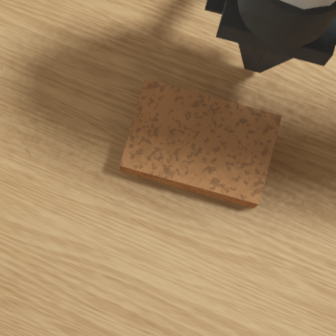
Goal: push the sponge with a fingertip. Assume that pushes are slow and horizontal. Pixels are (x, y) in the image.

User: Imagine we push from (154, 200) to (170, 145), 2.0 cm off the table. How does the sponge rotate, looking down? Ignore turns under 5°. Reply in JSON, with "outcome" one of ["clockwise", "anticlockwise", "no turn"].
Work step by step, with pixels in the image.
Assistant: In the image, it goes mostly up.
The center of mass is at (199, 144).
The push's line passes left of the center of mass.
Pushing up, left of the center of mass, turns it clockwise.
Answer: {"outcome": "clockwise"}
